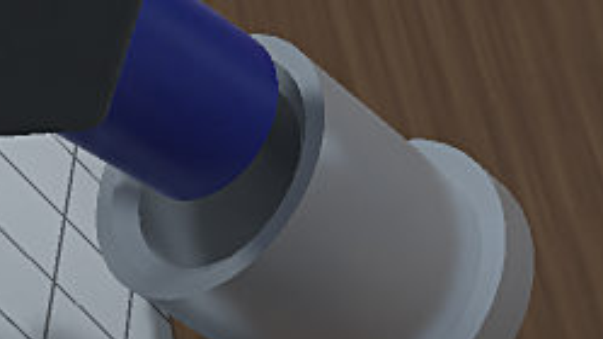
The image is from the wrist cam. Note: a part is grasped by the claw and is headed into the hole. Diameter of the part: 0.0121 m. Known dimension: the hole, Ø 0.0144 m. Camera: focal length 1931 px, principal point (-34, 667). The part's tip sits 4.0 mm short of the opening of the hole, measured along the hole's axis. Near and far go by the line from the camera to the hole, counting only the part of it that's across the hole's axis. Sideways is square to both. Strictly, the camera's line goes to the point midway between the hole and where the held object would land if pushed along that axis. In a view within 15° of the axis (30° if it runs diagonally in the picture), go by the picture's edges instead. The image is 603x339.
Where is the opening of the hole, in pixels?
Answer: (204, 166)
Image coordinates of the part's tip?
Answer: (205, 116)
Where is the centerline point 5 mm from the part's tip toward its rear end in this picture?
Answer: (161, 89)
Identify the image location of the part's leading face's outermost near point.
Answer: (257, 153)
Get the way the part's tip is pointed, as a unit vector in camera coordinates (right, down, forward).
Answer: [0.68, 0.17, 0.72]
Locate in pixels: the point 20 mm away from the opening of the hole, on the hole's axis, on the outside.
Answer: (18, 32)
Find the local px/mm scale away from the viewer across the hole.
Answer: 9.3
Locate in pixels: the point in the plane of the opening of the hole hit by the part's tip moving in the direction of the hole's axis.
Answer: (239, 142)
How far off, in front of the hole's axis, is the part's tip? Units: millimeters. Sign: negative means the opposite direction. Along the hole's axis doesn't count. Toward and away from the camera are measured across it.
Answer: 1
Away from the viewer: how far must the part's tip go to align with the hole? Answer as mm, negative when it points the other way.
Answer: 1
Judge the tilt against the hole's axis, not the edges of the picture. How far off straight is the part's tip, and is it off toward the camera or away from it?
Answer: 4.5°, away from the camera
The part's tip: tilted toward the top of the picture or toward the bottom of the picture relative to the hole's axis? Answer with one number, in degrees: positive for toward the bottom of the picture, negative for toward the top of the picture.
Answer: -3.0
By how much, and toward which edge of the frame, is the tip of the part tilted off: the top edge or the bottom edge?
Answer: 3.0° toward the top edge
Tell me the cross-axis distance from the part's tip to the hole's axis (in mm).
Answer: 3
